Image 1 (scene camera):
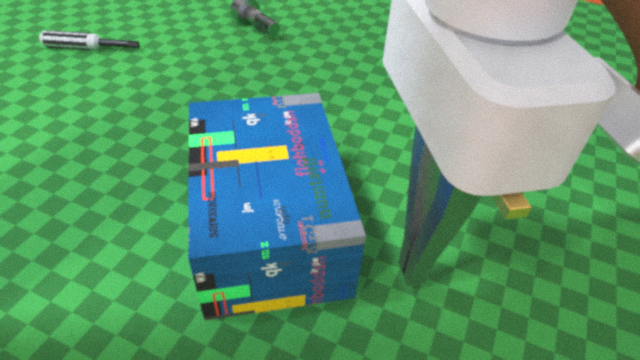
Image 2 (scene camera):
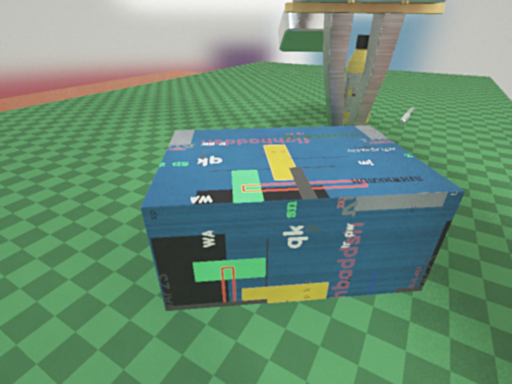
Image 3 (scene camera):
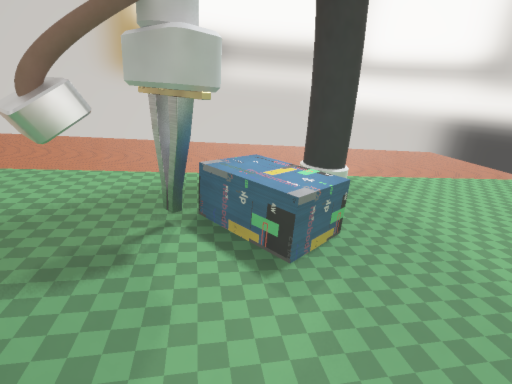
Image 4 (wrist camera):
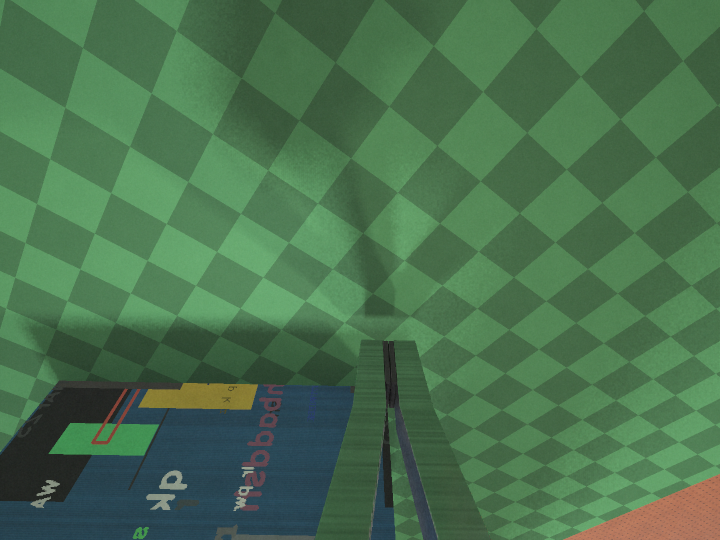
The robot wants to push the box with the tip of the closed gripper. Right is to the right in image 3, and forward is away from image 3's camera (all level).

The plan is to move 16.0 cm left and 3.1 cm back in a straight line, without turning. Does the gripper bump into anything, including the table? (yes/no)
yes
